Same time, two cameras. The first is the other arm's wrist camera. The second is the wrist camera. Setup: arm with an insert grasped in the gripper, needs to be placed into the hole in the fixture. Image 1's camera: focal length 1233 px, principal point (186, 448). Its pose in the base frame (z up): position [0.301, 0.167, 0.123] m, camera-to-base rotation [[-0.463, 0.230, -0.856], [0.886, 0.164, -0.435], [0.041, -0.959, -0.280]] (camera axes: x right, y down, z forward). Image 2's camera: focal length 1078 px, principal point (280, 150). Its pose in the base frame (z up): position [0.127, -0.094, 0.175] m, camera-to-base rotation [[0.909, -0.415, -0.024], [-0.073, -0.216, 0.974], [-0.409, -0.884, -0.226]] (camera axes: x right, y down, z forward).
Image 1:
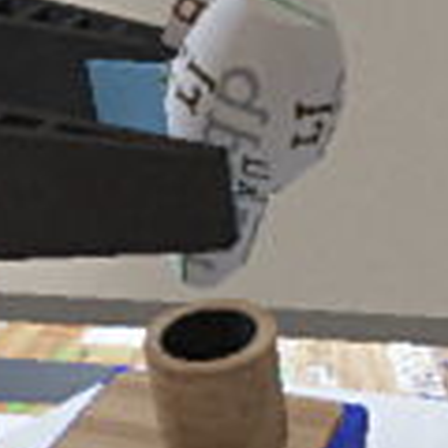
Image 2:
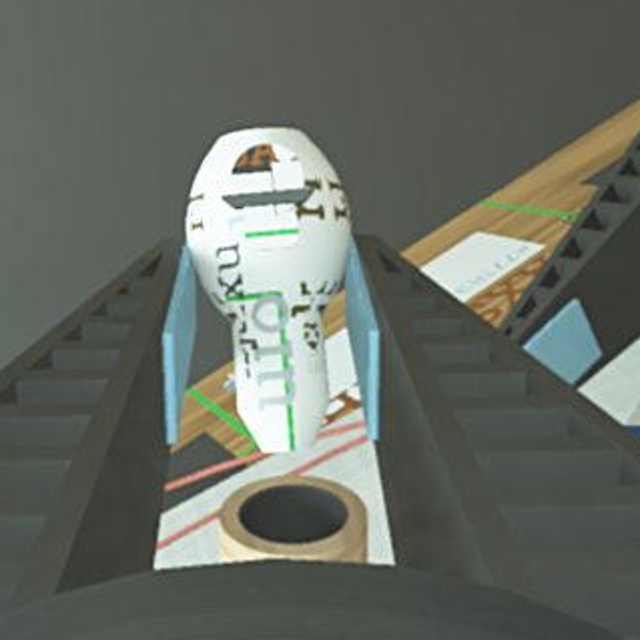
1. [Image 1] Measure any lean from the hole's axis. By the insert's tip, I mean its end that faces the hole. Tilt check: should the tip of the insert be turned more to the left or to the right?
right
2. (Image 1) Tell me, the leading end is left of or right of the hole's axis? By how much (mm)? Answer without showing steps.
Left, 0.2 mm
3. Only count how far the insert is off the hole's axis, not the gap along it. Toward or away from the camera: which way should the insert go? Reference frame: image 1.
Toward the camera
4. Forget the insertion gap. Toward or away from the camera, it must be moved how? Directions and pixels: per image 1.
Toward the camera
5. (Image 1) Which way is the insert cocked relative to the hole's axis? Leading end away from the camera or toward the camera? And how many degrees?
Away, 10°
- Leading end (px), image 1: (197, 273)
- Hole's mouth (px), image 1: (208, 333)
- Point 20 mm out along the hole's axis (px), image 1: (192, 237)
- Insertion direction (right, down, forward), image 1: [0.15, 0.79, 0.60]
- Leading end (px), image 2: (288, 448)
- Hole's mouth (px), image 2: (293, 512)
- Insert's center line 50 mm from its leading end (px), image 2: (262, 151)
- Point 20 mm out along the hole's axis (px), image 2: (292, 402)
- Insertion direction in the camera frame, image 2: [0.01, 0.98, 0.22]
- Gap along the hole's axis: 12.1 mm
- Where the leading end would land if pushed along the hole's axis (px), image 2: (289, 515)
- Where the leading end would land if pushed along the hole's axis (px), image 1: (207, 331)
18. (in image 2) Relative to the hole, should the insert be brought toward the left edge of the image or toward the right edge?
It should be brought toward the right edge.
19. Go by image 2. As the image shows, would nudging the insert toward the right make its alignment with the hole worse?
No
